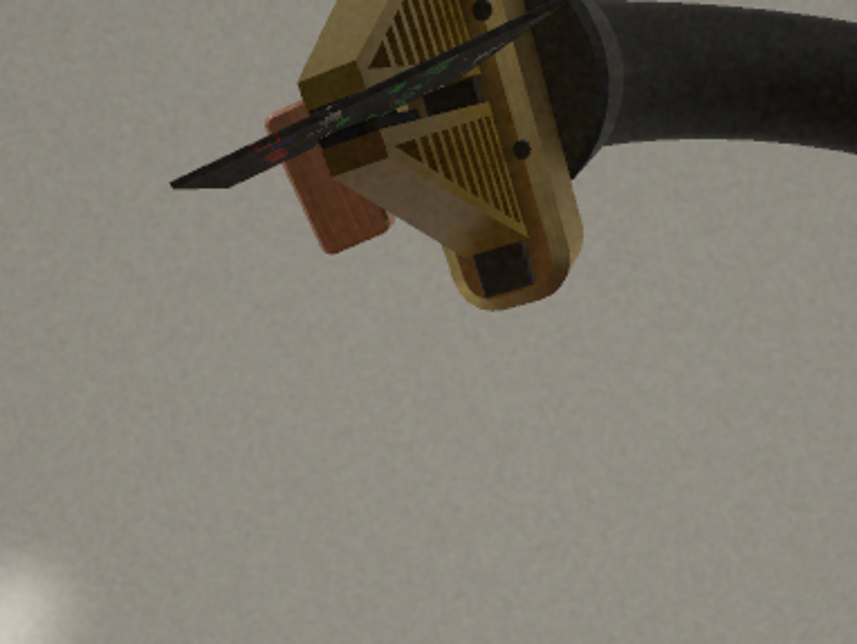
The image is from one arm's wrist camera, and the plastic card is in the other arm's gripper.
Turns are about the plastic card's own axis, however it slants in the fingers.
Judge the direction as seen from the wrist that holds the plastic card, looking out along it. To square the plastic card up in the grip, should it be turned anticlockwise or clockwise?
anticlockwise

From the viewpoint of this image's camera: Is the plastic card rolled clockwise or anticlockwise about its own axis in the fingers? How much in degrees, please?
anticlockwise, 6 degrees

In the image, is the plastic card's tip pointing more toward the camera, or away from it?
toward

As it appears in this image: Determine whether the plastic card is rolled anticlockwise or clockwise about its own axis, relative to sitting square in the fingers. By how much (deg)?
anticlockwise, 6 degrees
